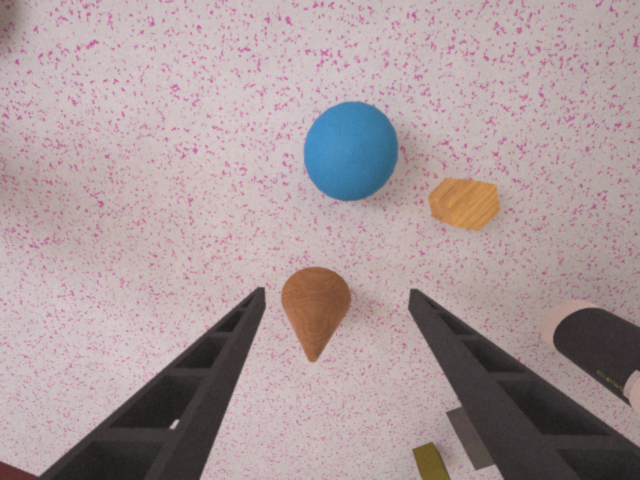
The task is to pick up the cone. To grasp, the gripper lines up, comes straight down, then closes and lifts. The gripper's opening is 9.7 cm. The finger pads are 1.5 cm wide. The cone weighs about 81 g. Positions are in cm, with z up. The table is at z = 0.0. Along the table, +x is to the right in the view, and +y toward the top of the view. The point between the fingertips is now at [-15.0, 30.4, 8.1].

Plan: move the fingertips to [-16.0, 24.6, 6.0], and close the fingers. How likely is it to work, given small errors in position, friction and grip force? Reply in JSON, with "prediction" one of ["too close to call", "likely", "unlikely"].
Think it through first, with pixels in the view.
Open fingertips: [264, 345] and [380, 346]
Their height above the table: 6.0 cm
Way in: clear.
The fingers overlap it by 2.3 cm from their tips.
Width at the pads: 2.5 cm
Once gripped, the pads press on it about 25° from head-on.
Weight: about 81 g
Center of mass: [315, 311], 0.6 cm horizontally from the middle of where it's gripped
The pads can hold that.
Answer: {"prediction": "likely"}
